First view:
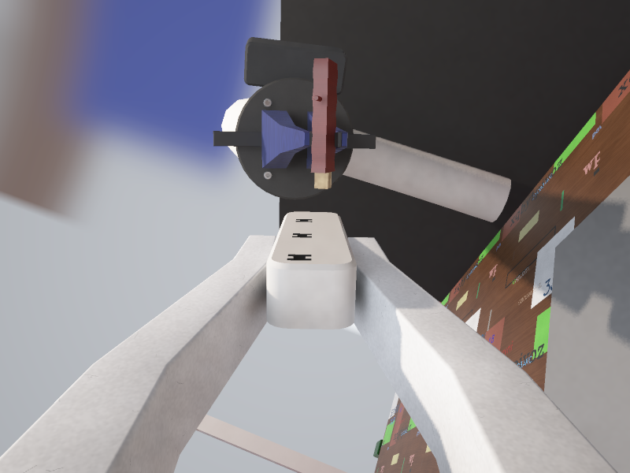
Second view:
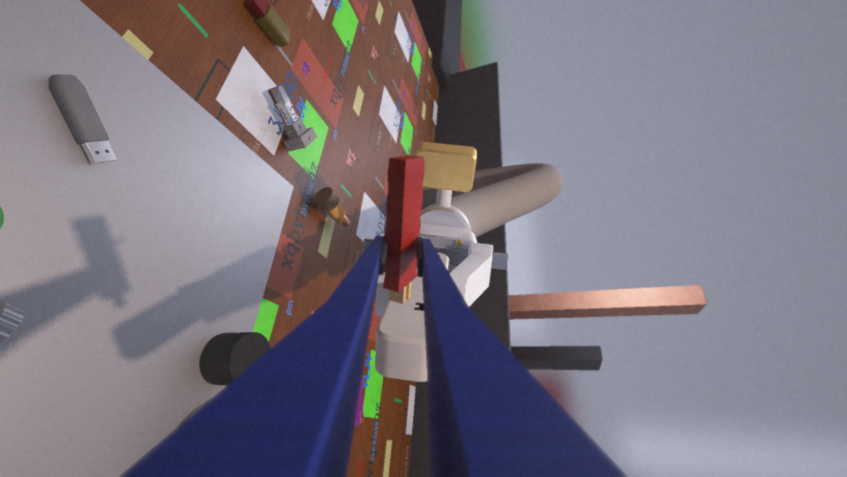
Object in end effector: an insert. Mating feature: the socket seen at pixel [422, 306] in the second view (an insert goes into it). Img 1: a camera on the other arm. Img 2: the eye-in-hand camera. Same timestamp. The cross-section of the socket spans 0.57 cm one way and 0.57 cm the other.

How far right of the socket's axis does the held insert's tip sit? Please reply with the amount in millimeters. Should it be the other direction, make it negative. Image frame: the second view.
-8.5
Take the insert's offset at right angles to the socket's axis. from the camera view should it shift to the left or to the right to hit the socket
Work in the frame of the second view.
to the right
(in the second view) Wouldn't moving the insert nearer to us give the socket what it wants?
No
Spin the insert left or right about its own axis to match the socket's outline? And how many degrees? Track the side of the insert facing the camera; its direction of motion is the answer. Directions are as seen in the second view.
Can't tell exactly from this view: probably between 5 degrees right and 35 degrees right. A closer look or another angle would help.
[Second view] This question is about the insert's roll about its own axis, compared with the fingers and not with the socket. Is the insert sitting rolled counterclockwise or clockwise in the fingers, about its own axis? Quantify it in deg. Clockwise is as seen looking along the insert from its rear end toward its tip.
Can't tell exactly from this view: somewhere between 35 degrees clockwise and 5 degrees clockwise. A closer look or another angle would help.
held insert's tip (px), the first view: (322, 188)
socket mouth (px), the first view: (304, 220)
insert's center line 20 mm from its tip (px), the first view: (324, 136)
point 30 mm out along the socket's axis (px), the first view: (305, 136)
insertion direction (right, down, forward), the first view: [-0.02, 0.98, 0.20]
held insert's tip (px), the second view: (399, 299)
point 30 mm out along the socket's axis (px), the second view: (428, 233)
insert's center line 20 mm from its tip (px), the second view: (402, 243)
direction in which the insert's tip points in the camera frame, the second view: [-0.07, 0.94, 0.32]
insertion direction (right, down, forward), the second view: [-0.07, 0.94, 0.32]
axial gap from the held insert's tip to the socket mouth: 10.5 mm
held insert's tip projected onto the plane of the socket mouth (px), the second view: (398, 325)
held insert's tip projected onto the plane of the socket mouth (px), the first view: (322, 214)
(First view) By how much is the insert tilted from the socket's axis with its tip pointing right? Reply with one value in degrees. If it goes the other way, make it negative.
0
